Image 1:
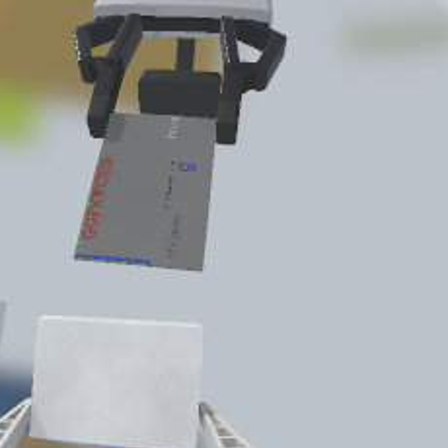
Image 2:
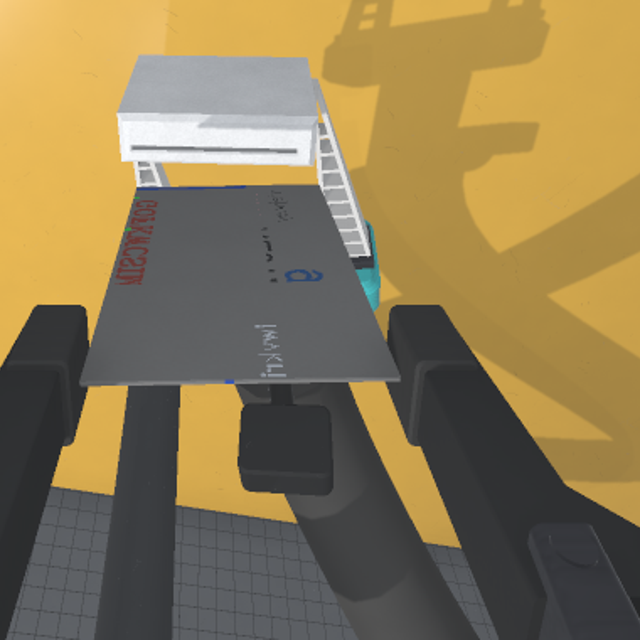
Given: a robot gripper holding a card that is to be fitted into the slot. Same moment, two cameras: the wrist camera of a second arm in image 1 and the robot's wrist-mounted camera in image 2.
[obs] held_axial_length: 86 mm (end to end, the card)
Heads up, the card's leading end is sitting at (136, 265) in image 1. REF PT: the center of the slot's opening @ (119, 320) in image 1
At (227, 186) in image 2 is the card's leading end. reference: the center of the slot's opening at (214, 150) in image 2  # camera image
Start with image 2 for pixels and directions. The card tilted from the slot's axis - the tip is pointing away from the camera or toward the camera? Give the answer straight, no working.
away
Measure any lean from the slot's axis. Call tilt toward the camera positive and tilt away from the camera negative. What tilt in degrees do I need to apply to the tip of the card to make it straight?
+13.0°
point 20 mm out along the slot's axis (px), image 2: (211, 185)
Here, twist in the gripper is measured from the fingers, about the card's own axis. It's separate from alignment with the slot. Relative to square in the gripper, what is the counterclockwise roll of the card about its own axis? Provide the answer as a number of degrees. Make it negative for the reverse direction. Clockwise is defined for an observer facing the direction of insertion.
1.1
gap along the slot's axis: 23 mm
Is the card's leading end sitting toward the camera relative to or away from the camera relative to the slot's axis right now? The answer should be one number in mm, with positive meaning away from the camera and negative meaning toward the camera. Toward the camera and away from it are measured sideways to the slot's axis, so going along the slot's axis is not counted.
-2
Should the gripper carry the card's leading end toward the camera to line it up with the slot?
no
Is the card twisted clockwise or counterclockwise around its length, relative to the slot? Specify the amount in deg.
counterclockwise, 1.1°
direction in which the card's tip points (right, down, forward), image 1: [-0.14, 0.93, -0.35]
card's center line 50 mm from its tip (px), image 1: (153, 169)
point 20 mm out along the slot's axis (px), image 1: (122, 271)
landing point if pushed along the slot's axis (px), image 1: (132, 321)
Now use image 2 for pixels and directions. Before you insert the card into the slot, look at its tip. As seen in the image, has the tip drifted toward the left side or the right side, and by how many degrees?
The left side, 2.2 degrees
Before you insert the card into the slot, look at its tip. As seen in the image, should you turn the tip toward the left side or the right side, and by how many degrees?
The right side, 2.2 degrees
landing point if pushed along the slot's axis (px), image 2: (230, 145)
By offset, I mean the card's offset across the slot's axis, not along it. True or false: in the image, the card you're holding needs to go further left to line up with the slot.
True
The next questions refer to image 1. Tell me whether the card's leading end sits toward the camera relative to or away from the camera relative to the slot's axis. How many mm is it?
away, 1 mm
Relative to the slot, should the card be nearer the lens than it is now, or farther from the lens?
Nearer
